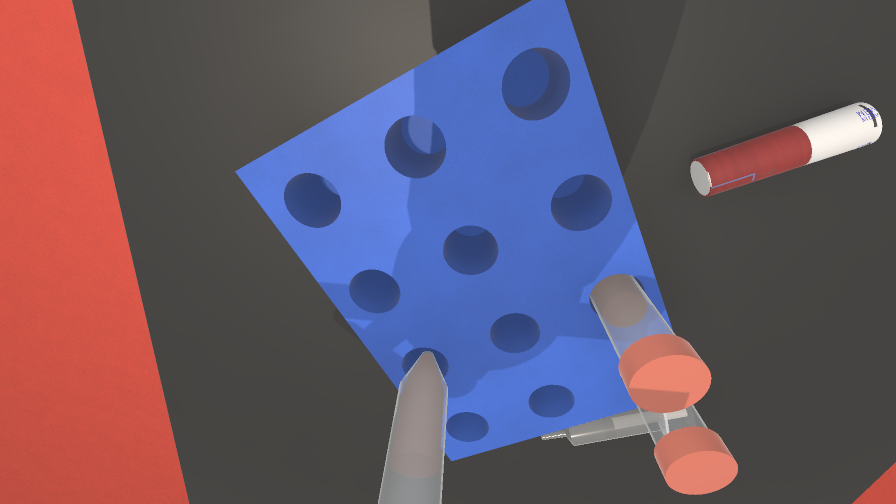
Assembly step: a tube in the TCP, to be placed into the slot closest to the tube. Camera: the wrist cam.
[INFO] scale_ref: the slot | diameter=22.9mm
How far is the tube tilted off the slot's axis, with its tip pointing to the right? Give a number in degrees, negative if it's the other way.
-1
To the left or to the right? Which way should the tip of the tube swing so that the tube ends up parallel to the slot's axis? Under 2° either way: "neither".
neither
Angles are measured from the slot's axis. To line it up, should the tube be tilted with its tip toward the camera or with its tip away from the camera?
Tilt it 7° with its tip away from the camera.
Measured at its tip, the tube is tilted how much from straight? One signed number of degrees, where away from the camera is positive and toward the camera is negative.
-7°
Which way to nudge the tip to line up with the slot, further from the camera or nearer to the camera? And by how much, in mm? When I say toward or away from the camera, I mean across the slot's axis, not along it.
Further, 13.6 mm
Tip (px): [427, 354]
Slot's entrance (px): [425, 365]
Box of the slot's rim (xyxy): [402, 347, 448, 383]
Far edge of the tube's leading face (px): [427, 358]
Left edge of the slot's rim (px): [402, 362]
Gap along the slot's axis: 7.1 mm
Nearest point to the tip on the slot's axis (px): [423, 376]
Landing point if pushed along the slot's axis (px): [429, 344]
